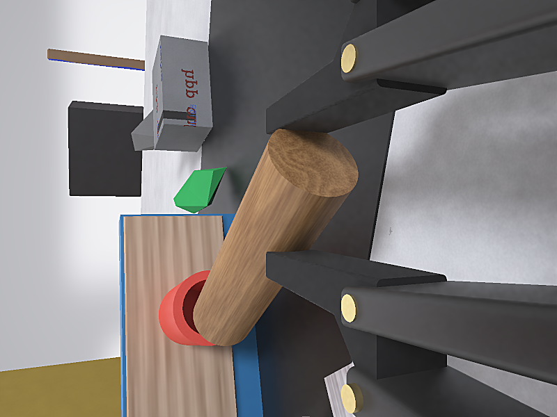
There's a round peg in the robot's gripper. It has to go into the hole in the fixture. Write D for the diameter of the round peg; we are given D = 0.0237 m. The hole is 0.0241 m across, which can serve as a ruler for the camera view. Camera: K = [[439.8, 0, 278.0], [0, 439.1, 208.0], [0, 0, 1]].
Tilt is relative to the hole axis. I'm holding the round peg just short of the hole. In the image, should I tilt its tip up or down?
Up

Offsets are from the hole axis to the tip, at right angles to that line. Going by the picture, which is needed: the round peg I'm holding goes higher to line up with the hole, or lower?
higher
